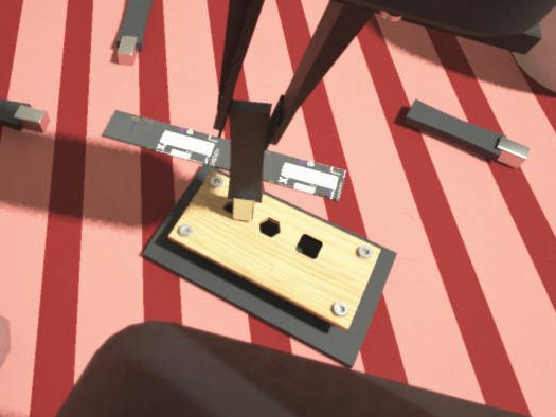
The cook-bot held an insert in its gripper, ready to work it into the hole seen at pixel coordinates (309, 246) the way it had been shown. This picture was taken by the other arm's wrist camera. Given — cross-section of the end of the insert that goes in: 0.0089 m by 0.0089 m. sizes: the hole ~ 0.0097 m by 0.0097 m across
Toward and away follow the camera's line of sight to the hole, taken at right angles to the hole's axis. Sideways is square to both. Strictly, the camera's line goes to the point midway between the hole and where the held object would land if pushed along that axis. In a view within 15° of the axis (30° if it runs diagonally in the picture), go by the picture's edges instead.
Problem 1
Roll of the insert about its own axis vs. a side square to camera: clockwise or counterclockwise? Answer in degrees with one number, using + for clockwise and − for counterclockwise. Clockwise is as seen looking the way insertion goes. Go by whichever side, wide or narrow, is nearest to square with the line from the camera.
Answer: 5

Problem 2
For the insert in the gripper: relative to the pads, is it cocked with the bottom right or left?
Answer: Right

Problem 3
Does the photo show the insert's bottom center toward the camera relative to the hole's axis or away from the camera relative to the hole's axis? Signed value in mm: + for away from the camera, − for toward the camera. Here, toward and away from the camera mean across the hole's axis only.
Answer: 5.1

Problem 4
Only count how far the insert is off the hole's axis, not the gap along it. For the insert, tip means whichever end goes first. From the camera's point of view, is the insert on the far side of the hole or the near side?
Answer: The far side

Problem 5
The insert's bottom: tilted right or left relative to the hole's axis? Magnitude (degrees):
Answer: Right, 6°

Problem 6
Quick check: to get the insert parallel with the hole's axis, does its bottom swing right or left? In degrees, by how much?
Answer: Left, 6°

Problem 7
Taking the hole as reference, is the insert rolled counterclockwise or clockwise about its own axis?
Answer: Counterclockwise

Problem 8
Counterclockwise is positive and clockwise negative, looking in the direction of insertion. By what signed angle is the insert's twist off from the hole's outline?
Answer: +18°

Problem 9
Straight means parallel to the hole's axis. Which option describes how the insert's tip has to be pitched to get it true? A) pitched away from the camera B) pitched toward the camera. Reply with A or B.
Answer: A

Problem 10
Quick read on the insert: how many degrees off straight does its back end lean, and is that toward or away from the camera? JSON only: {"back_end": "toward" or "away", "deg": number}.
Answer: {"back_end": "away", "deg": 7}

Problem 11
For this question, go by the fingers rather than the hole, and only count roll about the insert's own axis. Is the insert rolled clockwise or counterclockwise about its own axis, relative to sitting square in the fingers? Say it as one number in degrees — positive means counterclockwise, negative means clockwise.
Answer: -2

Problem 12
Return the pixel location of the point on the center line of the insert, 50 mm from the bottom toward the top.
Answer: [249, 125]

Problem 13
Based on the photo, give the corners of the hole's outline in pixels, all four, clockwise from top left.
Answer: [303, 232], [324, 242], [315, 260], [294, 250]

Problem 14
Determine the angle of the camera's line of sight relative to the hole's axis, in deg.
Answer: 29°

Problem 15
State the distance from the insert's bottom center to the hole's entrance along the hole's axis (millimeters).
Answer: 1.0 mm

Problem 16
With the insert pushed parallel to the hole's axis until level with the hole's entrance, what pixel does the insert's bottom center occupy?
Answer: [243, 213]

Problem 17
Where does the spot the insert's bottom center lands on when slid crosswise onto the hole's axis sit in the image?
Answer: [309, 245]

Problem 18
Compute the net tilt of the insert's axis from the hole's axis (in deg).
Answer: 9°
